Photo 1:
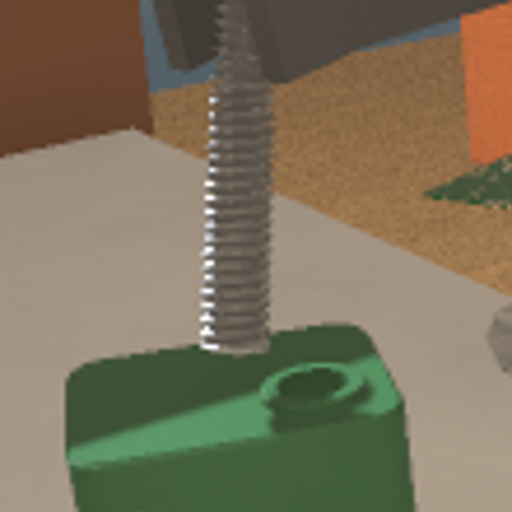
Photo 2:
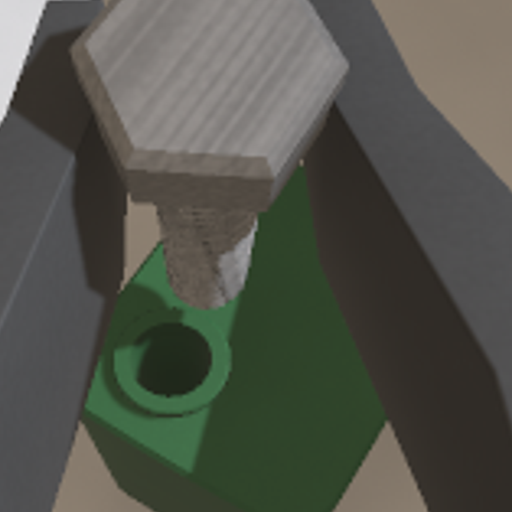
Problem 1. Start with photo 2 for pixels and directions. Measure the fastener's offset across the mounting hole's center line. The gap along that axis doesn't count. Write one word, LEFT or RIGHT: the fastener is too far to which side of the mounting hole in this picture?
RIGHT

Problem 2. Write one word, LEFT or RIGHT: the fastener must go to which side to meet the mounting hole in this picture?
LEFT

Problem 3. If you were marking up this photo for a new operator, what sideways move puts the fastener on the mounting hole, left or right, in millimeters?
Left, 6.8 mm

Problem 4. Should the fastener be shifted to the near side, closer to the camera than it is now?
Yes

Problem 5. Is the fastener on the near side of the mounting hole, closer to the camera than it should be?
No

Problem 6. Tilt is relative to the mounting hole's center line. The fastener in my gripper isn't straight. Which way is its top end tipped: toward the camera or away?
Toward the camera.

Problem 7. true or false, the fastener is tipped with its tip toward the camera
false
